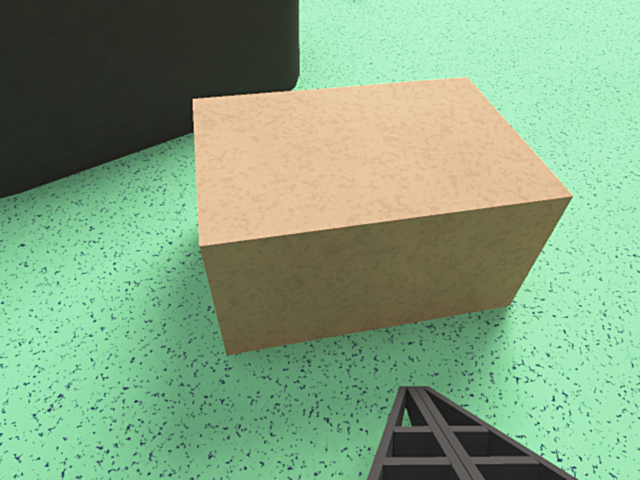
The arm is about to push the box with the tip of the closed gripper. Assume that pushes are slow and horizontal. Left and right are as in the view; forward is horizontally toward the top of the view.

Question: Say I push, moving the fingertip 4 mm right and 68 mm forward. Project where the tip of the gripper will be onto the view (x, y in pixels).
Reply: (397, 209)

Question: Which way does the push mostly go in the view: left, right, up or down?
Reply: up

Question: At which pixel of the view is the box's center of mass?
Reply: (355, 205)

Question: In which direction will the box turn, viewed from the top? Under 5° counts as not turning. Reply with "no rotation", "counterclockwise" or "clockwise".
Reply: counterclockwise

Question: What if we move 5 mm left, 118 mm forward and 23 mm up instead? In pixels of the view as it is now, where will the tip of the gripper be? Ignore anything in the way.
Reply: (367, 76)
